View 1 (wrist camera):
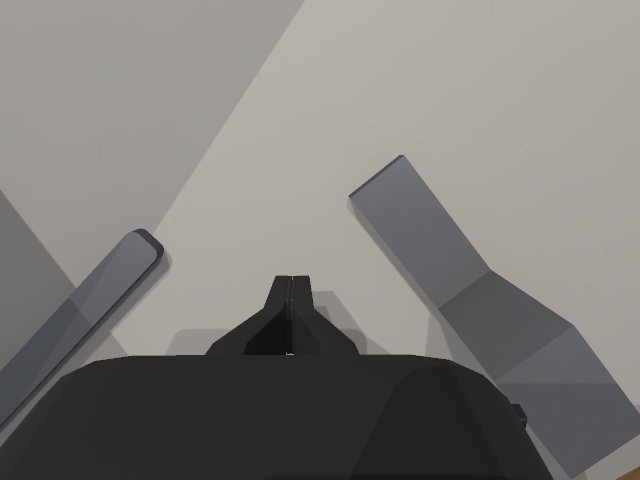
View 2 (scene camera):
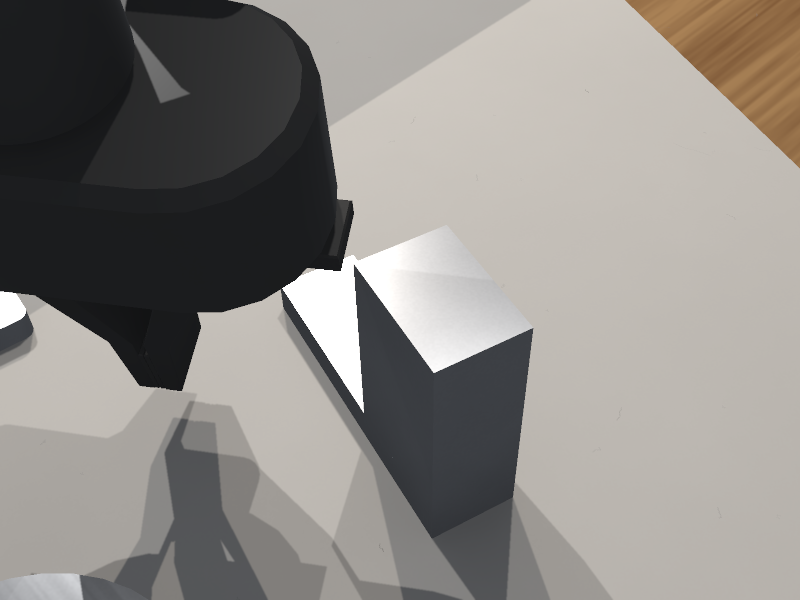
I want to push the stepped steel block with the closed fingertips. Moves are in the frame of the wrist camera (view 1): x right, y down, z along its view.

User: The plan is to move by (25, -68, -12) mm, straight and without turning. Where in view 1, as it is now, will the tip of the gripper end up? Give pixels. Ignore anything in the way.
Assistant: (359, 119)

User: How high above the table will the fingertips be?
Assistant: 19 mm

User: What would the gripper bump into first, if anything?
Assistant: Nothing

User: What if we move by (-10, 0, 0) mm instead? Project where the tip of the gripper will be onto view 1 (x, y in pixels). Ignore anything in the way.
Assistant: (267, 301)
